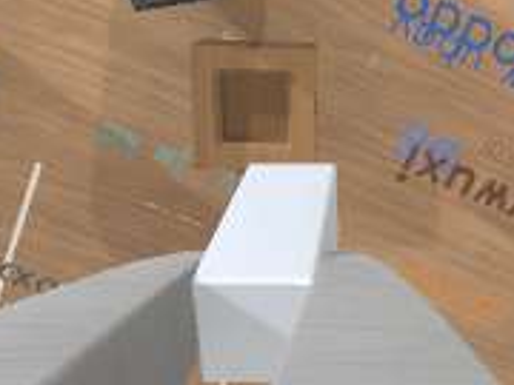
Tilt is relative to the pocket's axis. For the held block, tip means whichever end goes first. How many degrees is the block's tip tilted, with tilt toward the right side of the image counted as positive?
5°
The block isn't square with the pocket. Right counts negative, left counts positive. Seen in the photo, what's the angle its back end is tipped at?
5°
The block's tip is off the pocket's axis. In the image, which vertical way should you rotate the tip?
Down
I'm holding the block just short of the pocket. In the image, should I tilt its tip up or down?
Down
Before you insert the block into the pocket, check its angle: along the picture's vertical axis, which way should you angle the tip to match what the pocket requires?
Down
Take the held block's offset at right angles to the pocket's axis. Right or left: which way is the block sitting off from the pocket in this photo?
right
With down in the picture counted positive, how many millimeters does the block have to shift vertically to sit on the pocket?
-12.8 mm
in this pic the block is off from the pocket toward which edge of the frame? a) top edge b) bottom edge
b
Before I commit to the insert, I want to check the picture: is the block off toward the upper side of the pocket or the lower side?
It's off toward the lower side in the picture.
